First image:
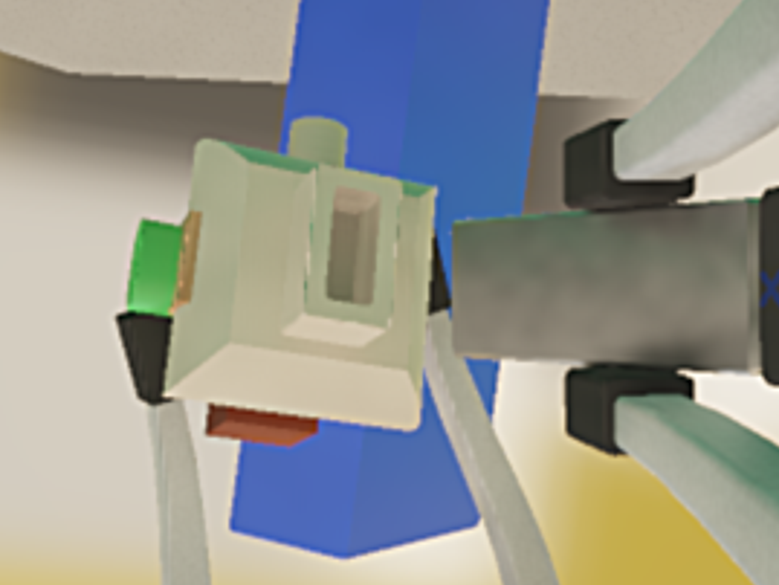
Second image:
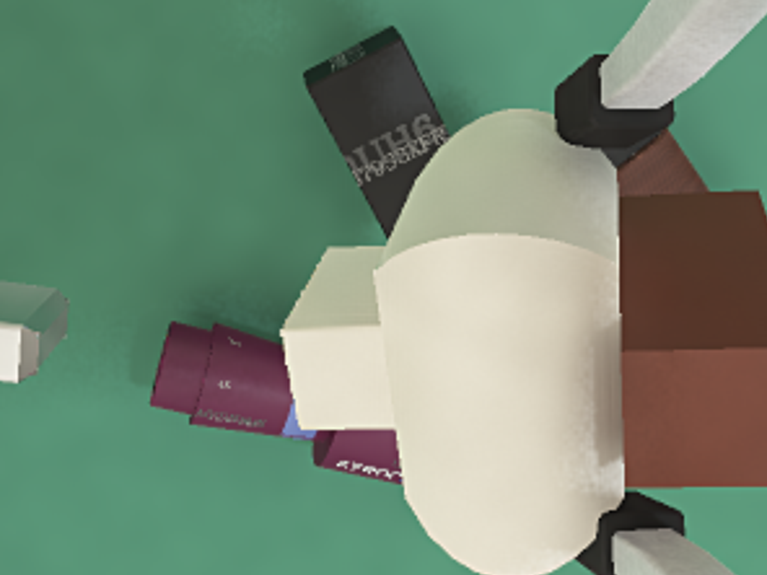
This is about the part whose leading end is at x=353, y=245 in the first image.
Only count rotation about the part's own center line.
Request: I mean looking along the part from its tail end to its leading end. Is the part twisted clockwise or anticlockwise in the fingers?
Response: anticlockwise

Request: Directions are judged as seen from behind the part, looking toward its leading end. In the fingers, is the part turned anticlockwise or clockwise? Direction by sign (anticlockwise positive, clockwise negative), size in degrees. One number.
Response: 27

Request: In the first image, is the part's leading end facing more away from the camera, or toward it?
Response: toward
